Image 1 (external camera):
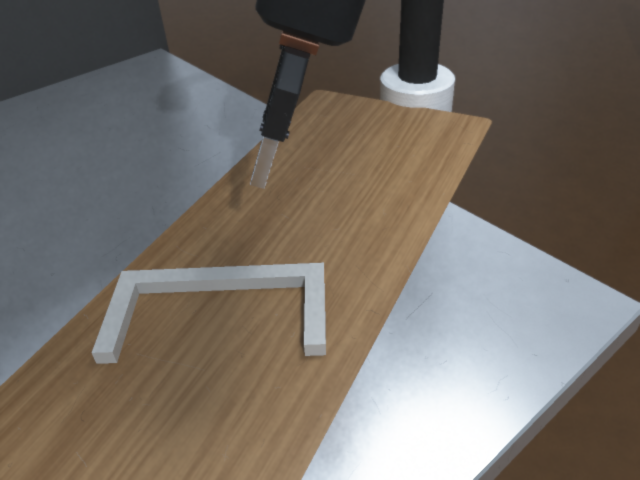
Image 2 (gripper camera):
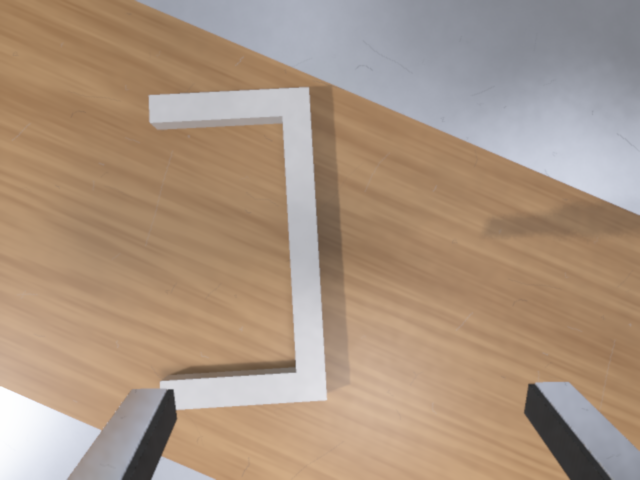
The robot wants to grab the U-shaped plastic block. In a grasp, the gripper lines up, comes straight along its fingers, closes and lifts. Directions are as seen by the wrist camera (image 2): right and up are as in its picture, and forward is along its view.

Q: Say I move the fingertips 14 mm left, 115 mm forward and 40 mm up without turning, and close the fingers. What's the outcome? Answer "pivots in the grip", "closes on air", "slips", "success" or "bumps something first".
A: success

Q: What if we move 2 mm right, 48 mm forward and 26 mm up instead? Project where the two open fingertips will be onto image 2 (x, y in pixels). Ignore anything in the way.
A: [224, 287] and [472, 284]

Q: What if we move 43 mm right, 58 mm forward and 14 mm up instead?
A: [331, 313] and [563, 309]

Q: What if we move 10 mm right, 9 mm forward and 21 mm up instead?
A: [222, 319] and [546, 315]

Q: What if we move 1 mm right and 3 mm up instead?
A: [180, 391] and [530, 385]

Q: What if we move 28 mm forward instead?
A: [203, 372] and [486, 367]

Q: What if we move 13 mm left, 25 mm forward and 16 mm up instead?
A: [161, 323] and [449, 319]

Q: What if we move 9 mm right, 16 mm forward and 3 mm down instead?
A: [224, 393] and [531, 388]
